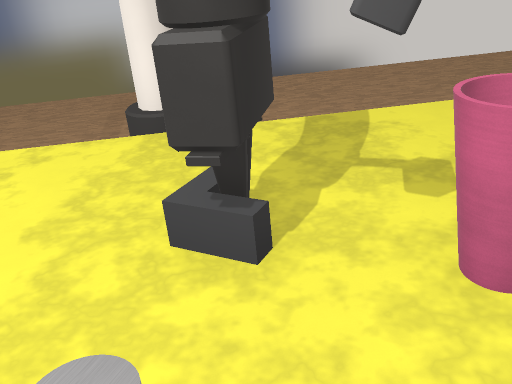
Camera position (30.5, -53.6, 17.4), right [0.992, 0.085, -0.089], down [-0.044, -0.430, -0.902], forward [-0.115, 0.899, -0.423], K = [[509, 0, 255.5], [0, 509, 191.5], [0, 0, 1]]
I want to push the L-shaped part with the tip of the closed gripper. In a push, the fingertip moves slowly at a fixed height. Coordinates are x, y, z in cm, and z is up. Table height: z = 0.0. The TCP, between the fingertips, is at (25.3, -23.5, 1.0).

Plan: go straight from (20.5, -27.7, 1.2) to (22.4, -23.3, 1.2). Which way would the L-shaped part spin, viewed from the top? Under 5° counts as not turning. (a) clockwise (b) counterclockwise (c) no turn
a
